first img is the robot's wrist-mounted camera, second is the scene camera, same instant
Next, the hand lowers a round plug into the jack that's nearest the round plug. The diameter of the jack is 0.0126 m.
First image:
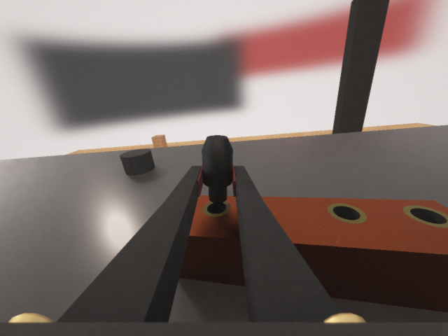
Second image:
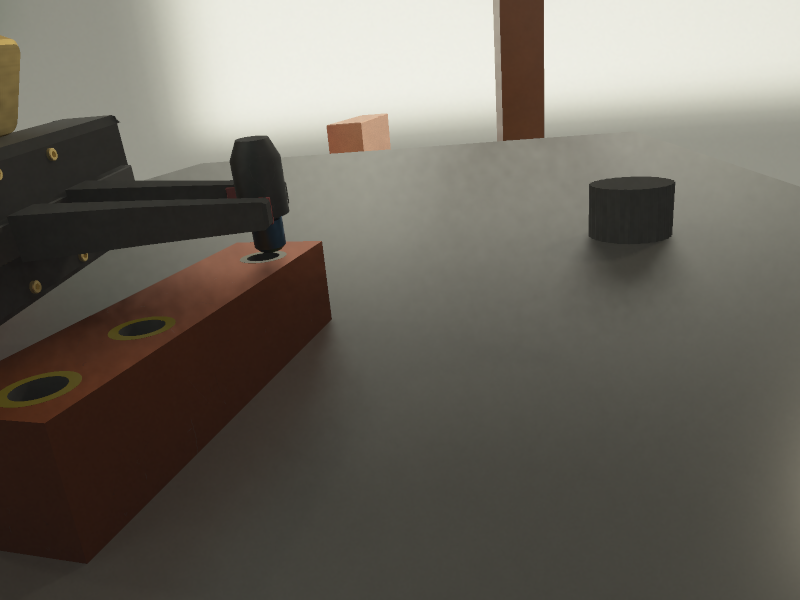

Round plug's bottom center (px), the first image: [218, 200]
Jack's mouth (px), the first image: [216, 207]
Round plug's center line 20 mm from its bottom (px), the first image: [217, 172]
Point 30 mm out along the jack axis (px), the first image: [211, 164]
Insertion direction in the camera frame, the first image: [0.09, 0.92, 0.38]
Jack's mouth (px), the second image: [263, 256]
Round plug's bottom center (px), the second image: [271, 249]
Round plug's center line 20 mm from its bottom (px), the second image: [262, 198]
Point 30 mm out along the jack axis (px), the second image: [251, 178]
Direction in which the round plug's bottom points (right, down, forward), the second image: [0.09, 0.91, 0.41]
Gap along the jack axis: 3 mm
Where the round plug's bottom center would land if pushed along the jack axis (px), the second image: [272, 257]
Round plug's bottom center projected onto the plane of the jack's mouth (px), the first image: [218, 204]
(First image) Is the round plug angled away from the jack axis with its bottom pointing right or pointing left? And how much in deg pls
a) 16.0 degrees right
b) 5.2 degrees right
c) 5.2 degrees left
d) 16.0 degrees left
c
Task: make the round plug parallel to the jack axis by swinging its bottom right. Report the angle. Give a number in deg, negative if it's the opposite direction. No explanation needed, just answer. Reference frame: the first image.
5.2
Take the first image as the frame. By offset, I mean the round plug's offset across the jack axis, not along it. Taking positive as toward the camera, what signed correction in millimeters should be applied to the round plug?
+4 mm
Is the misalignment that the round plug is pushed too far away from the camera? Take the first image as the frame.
Yes
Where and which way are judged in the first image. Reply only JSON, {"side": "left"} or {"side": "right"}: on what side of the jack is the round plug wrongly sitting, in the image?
{"side": "right"}
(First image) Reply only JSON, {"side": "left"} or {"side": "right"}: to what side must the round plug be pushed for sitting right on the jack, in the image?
{"side": "left"}
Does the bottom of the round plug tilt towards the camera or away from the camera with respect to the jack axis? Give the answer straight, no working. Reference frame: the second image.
Away
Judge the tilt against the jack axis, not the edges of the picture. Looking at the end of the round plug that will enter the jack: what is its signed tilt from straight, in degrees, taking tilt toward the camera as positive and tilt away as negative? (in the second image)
-5.1°
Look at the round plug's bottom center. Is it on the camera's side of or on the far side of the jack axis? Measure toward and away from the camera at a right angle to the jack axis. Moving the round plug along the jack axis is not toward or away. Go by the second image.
Camera's side
